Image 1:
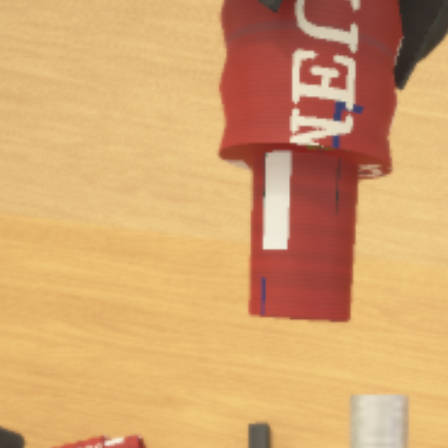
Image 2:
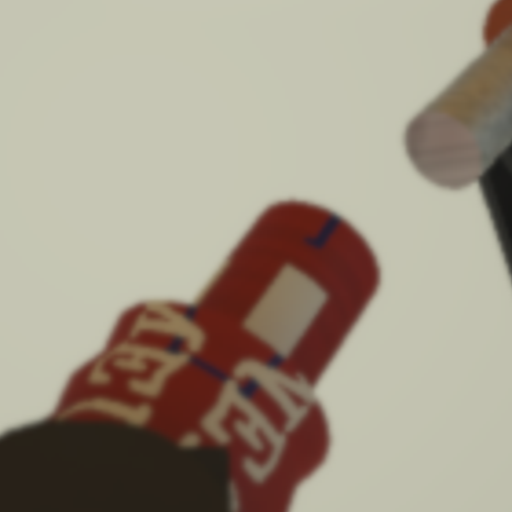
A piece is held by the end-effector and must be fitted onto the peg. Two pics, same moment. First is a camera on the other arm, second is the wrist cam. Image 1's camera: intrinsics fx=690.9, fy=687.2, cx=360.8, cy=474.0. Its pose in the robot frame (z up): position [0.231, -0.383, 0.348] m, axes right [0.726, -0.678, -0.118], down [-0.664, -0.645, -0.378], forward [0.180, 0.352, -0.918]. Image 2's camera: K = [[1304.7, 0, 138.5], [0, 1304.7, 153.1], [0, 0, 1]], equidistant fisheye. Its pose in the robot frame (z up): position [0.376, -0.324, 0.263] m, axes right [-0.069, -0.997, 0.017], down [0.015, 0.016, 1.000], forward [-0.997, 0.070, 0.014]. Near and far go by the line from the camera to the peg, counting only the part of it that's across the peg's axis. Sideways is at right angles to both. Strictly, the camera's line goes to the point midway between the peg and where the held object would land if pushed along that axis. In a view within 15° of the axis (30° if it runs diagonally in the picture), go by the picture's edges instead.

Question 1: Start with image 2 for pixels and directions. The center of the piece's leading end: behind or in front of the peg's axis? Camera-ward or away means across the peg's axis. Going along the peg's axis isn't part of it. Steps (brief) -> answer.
Image 2: leading end at (318, 253), peg at (442, 151)
Image 1: leading end at (299, 318), peg at (379, 395)
Let g be the gap along the axis, d the offset away from image 2's camera, and s the offset downward in image 2
s ≈ -1.4 mm
In image 2 it looks 14.9 mm out along the axis: 0.68 g + 0.74 d + 0.01 s = 14.9
In image 1 it looks 9.7 mm out along the axis: 1.0 g + 0.01 d + 0.02 s = 9.7
Solving: g = 9.6 mm, d = 11.3 mm
So: Behind

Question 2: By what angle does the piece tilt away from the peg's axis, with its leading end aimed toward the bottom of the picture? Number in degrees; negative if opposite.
-8
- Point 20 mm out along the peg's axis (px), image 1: (382, 246)
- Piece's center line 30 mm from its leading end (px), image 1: (310, 63)
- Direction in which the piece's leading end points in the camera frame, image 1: [-0.07, 0.97, 0.23]
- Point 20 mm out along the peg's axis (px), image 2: (324, 269)
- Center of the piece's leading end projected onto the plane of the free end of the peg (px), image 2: (371, 200)
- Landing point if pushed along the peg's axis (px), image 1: (299, 393)
